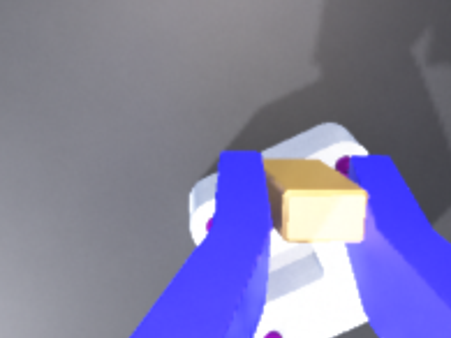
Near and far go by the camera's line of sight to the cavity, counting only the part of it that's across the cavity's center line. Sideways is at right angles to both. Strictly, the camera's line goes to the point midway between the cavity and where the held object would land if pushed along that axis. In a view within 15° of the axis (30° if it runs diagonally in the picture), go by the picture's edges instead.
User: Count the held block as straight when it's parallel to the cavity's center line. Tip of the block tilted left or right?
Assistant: Left

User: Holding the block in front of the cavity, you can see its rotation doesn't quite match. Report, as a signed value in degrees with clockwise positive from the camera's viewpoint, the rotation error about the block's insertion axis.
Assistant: +27 degrees

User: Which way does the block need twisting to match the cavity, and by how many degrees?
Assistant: Counterclockwise, 27°

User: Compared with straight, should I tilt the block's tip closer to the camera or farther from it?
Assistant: Closer to the camera.

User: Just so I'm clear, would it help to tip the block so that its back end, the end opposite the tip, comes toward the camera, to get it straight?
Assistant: No

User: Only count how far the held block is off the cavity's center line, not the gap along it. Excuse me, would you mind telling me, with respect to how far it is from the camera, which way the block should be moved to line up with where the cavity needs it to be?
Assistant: Farther from the camera

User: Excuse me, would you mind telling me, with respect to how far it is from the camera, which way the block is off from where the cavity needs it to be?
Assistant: Too near the camera
